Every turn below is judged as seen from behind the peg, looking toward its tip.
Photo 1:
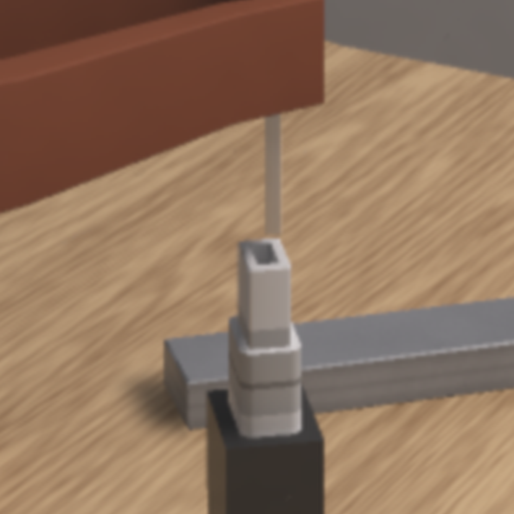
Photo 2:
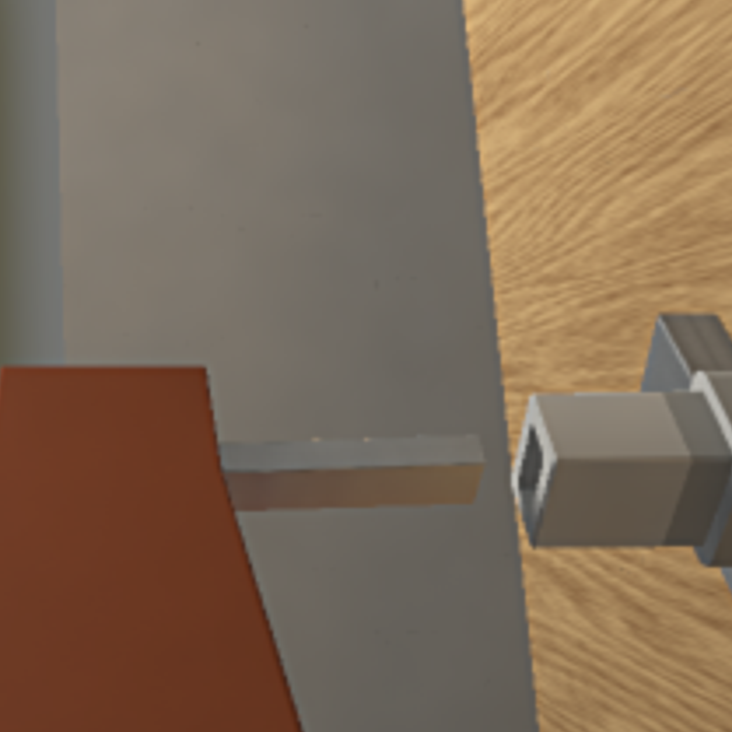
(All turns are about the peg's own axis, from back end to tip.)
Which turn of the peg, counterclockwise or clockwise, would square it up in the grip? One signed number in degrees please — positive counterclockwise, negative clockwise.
25
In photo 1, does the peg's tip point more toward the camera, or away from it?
Away
